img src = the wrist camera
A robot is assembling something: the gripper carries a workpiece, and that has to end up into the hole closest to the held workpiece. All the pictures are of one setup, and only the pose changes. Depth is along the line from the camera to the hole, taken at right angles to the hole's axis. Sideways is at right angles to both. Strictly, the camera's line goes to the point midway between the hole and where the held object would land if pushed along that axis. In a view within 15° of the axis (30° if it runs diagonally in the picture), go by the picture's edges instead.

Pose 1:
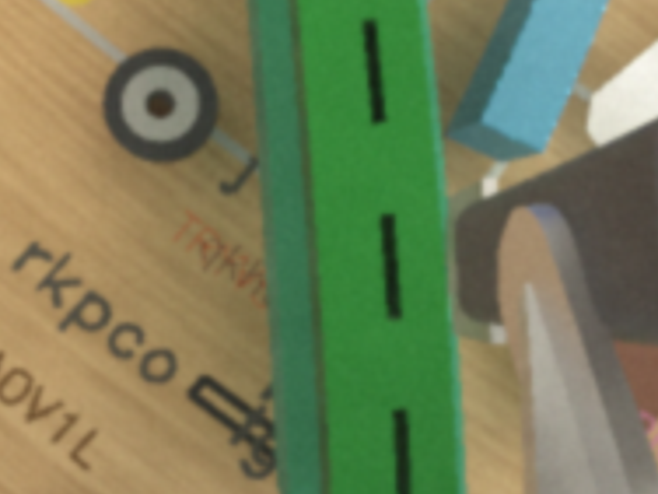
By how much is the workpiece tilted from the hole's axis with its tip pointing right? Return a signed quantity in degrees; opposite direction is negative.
3
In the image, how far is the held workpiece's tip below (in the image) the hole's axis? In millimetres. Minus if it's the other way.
-3
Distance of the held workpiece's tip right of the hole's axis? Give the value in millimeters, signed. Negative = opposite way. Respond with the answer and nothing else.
0
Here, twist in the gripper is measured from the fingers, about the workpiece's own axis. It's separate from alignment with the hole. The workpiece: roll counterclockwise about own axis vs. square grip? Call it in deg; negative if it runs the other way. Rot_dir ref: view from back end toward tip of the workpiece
0

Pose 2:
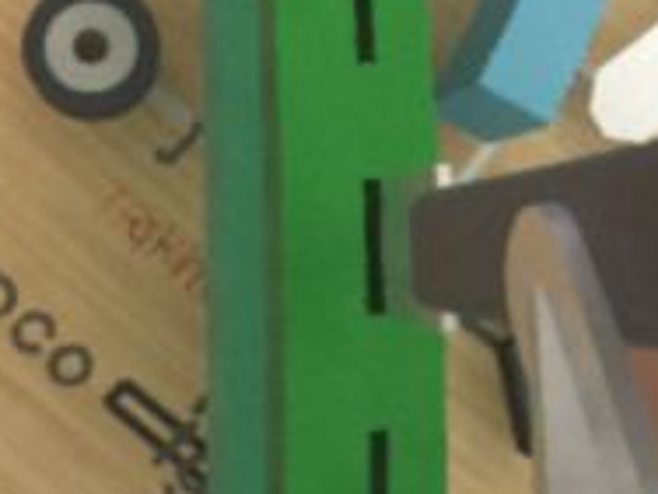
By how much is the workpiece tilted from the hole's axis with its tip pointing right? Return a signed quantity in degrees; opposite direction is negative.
0
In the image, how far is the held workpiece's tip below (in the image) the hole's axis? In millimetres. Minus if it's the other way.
0
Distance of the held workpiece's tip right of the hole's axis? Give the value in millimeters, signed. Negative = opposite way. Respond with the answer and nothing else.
0
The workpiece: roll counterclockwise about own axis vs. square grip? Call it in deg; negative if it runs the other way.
0

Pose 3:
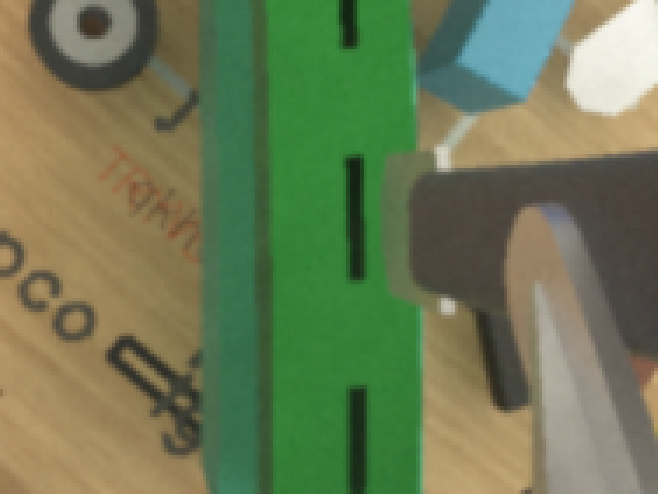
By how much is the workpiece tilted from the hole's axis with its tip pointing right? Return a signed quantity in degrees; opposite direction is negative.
0
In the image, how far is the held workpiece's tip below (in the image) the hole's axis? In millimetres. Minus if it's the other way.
0
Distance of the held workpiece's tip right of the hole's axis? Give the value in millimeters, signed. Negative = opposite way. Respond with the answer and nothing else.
0
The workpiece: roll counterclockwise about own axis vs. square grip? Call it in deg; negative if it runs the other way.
0

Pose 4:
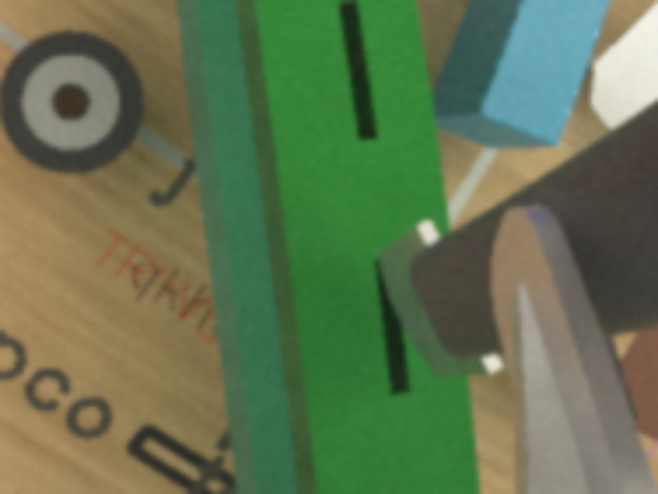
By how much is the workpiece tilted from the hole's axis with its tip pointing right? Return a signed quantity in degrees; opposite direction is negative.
2
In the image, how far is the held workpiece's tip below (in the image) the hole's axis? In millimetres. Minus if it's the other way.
-3
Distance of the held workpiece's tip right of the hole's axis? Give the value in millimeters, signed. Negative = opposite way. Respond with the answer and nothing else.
0
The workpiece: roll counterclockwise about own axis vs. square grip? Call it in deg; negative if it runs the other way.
21

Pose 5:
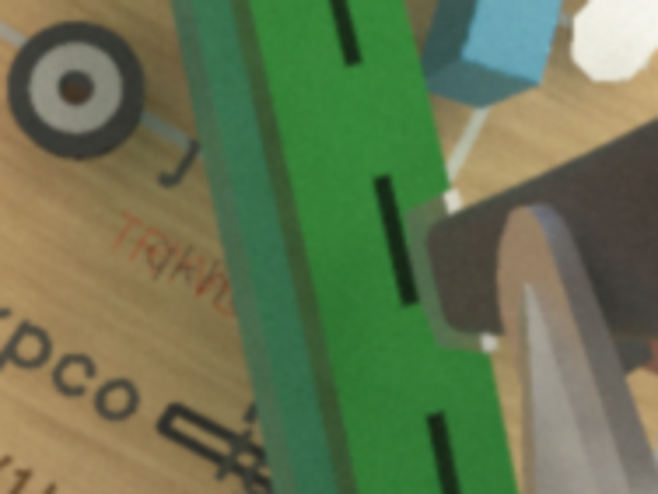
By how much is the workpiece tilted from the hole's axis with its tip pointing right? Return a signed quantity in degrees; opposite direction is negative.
4
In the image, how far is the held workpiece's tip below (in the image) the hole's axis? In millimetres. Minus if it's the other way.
7
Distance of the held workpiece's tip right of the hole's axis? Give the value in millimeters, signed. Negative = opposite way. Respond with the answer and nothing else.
1
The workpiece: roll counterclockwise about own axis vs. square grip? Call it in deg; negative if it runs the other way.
11

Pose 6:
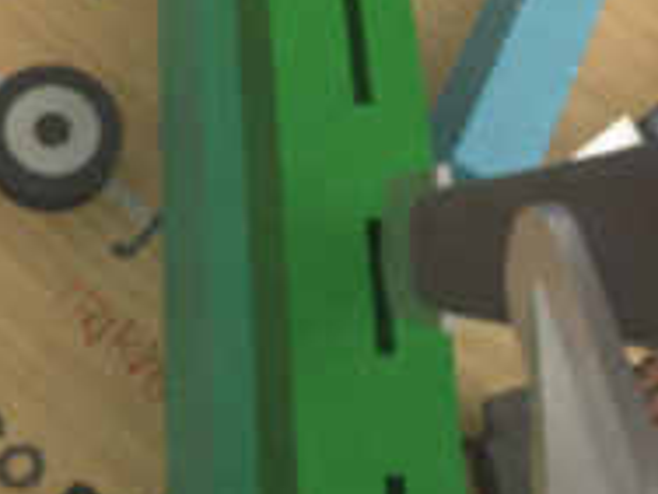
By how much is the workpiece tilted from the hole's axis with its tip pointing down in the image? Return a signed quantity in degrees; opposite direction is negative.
-8
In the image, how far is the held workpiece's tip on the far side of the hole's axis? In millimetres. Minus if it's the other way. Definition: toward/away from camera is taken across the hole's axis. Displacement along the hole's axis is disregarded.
3
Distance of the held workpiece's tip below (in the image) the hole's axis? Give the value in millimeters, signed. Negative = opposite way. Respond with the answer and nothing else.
-6
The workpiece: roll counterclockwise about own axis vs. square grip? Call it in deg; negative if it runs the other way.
0

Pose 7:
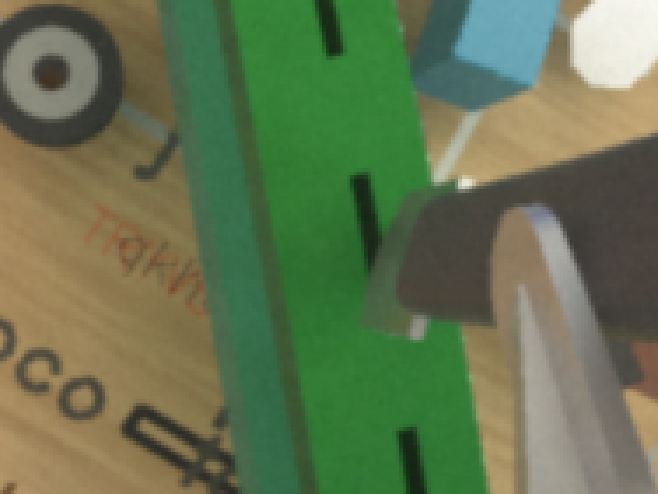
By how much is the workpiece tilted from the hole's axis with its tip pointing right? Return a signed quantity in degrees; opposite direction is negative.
-1
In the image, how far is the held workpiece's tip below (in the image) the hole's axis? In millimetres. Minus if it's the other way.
3
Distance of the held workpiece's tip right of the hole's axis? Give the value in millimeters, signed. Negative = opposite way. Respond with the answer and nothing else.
1
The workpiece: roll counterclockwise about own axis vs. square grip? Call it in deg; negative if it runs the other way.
-22

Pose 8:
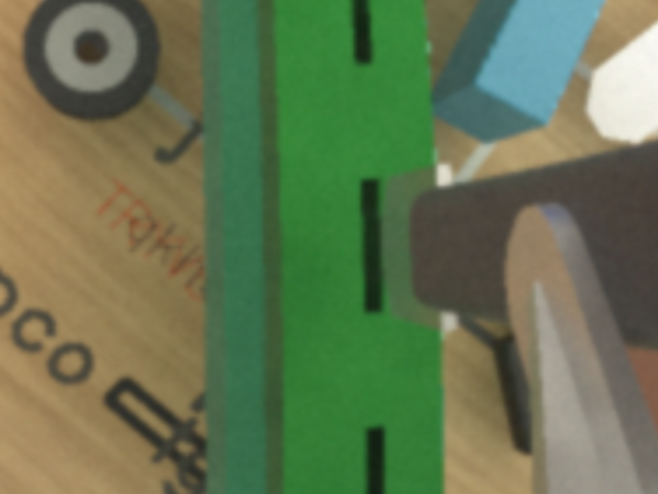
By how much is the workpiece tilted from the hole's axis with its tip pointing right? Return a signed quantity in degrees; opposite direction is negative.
0
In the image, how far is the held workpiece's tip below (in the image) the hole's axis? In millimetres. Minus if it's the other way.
0
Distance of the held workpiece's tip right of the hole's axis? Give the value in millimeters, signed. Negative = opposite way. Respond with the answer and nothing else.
0
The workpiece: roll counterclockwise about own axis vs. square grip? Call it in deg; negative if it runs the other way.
0
